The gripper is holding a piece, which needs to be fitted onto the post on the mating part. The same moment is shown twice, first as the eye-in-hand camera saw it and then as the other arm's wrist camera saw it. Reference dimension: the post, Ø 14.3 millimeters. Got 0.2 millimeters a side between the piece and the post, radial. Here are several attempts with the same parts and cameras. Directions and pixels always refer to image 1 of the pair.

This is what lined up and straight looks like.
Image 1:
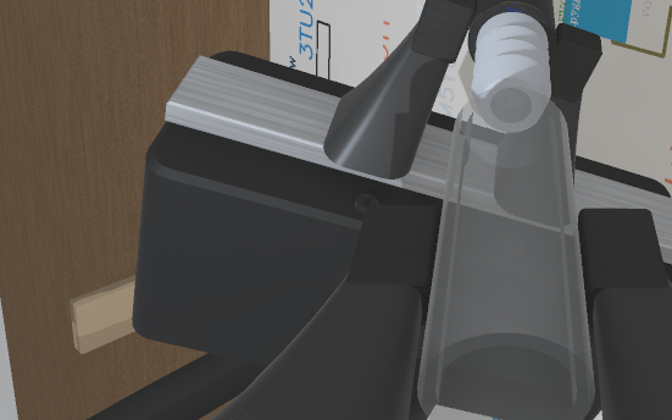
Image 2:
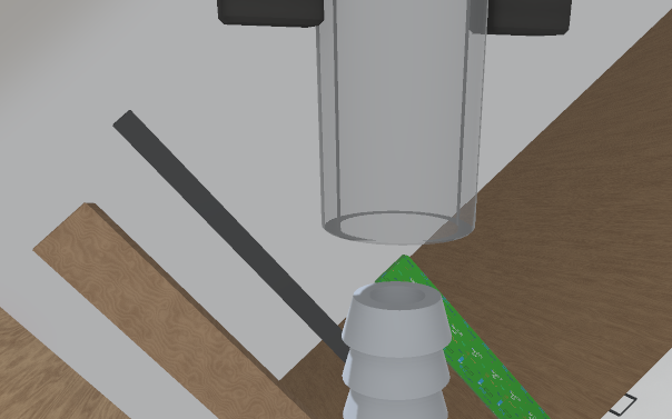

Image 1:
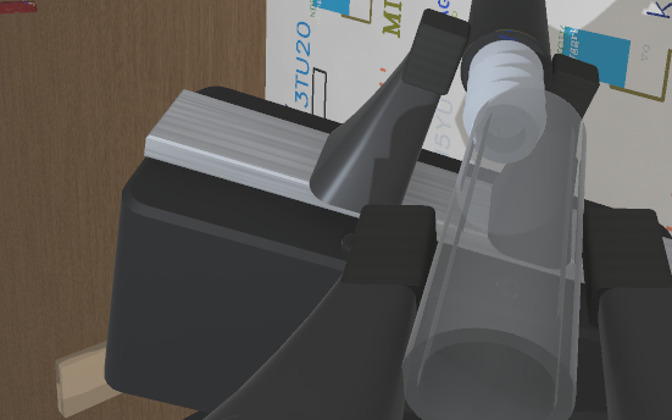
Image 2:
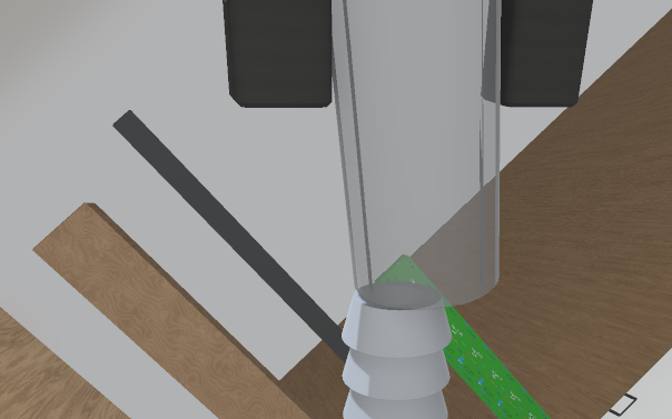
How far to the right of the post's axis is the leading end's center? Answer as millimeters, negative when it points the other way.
4.1

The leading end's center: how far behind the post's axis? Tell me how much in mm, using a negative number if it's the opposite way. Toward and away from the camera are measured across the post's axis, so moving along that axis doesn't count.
-0.5

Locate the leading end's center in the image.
(529, 136)

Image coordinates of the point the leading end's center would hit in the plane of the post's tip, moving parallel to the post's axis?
(529, 131)

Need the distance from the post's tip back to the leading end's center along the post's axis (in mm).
1.5 mm

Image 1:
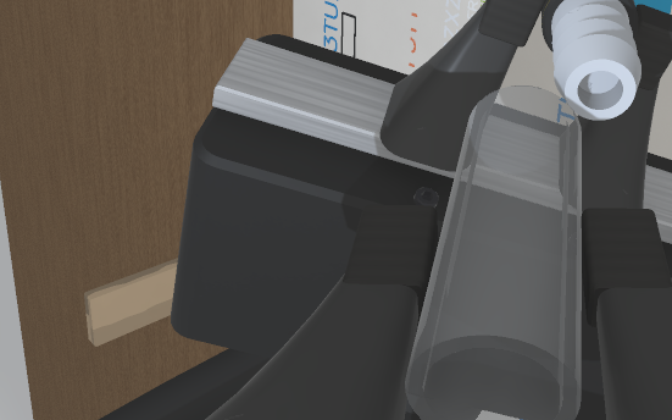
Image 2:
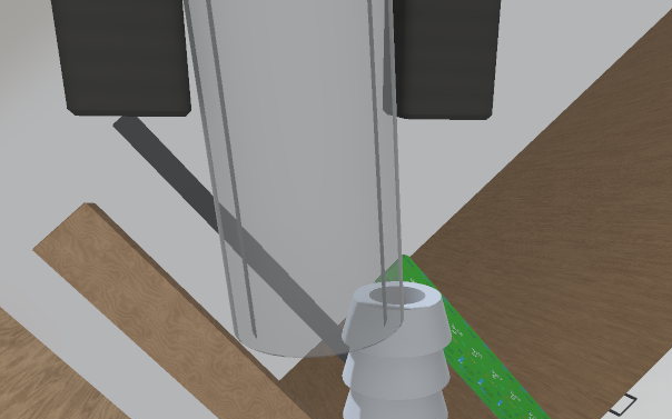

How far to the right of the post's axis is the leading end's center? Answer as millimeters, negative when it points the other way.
-12.5

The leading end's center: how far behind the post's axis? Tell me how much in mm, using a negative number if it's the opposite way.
6.7

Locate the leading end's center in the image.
(524, 133)

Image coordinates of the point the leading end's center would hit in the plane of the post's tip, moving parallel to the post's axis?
(524, 131)

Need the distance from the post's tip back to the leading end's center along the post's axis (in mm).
0.7 mm
